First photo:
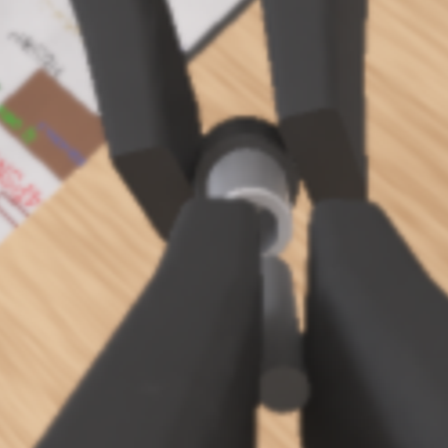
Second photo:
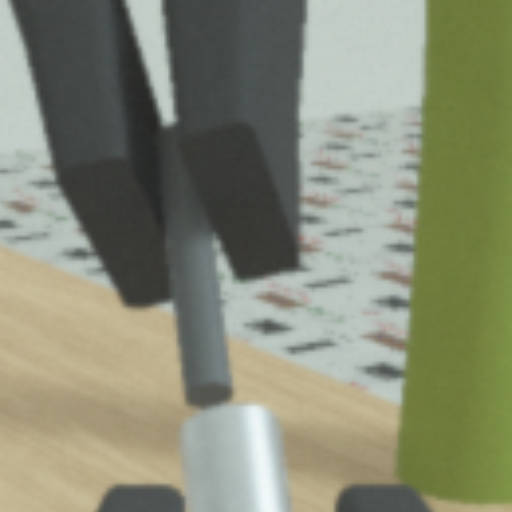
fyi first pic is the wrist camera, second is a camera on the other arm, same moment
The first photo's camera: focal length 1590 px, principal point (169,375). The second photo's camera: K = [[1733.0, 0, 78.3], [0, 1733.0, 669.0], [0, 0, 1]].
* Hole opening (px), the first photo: (251,229)
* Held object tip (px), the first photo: (270,275)
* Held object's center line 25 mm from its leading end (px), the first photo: (281,377)
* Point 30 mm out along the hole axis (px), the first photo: (262,343)
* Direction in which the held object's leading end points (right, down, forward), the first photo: [0.02, -0.40, 0.92]
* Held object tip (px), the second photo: (209,396)
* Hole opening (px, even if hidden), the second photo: (228,427)
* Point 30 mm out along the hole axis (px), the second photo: (189,139)
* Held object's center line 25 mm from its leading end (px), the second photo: (179,161)
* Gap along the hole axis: 5.2 mm
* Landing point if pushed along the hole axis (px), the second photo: (215,448)
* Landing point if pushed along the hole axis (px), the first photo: (268,258)
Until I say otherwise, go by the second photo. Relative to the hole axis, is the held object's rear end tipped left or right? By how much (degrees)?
0 degrees
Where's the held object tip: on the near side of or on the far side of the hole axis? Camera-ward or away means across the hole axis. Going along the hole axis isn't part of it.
Far side
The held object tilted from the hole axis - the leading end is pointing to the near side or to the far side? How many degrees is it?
0 degrees
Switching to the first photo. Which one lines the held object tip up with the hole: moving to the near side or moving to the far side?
Near side
